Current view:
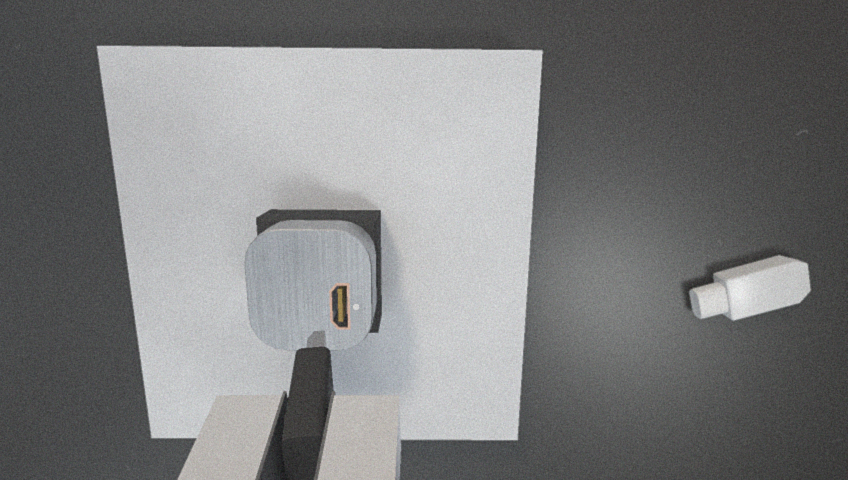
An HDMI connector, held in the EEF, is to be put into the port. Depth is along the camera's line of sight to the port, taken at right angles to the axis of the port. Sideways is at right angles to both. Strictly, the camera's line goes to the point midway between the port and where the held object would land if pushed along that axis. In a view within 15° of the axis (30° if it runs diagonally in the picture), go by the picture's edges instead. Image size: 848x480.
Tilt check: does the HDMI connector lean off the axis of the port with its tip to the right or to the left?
left

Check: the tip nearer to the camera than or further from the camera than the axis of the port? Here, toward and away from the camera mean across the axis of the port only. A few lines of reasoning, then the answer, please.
Tip at (318, 353), port at (339, 306)
Gap along the axis ≈ 33.7 mm
Pushed straight in, it lands at (339, 303)
Its miss has a component of 2.5 px nearer to the camera
Scale that way ≈ 2.89 px/mm
Offset = 2.5 / 2.89 = 0.9 mm
So: nearer

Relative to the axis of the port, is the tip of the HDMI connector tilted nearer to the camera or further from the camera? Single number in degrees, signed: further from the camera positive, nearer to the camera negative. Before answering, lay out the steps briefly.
Tip at (318, 353)
30 mm back along its center line: (308, 450)
If it were straight, that would be at (286, 426)
The difference has a component of 17.4 px further from the camera
At about 4.48 px/mm, that's 17.4 / 4.48 = 3.9 mm
Its back end leans asin(3.9 / 30) = 7° that way, so its tip points nearer to the camera
So: -7

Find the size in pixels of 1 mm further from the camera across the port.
2.9
